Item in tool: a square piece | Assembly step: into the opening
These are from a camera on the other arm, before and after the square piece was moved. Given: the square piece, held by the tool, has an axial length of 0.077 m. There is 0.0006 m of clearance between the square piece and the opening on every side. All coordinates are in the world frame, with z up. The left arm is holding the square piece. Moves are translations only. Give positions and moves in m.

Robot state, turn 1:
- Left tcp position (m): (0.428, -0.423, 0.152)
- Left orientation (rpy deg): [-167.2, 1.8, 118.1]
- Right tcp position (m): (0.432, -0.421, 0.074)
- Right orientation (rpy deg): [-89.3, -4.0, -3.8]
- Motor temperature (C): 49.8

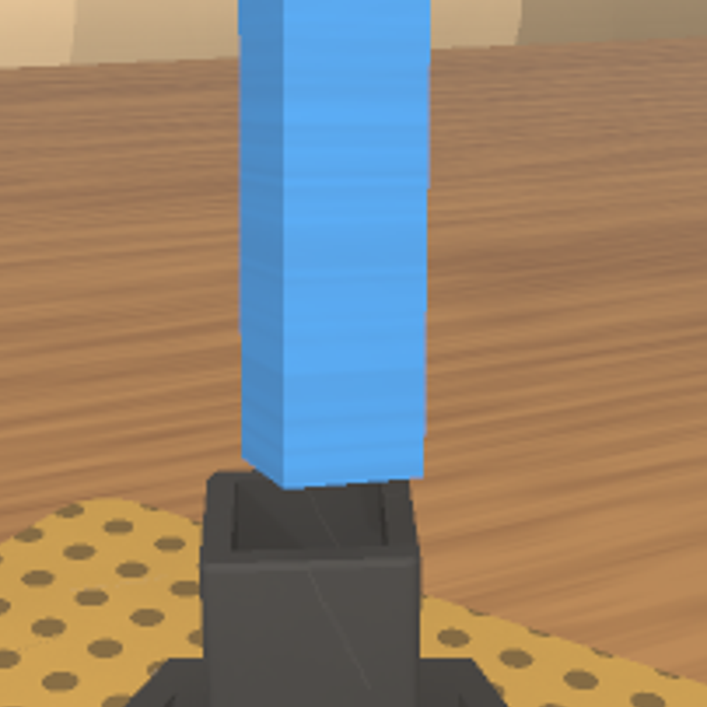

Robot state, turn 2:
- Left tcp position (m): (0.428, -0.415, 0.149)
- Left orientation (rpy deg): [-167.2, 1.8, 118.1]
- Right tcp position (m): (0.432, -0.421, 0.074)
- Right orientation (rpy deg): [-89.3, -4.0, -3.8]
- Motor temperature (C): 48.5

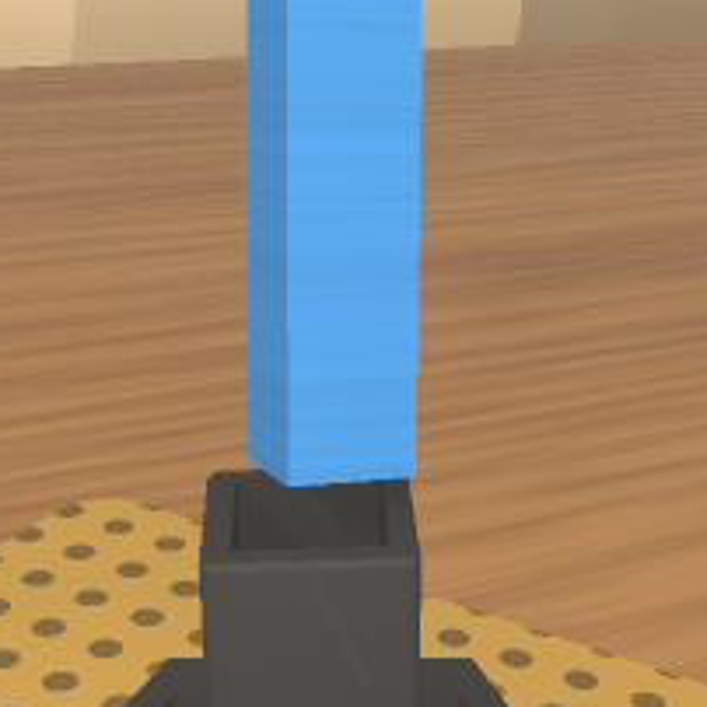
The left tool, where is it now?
(0.428, -0.415, 0.149)

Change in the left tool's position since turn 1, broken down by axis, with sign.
(0.000, 0.008, -0.003)

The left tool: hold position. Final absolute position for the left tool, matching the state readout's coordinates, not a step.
(0.428, -0.415, 0.149)
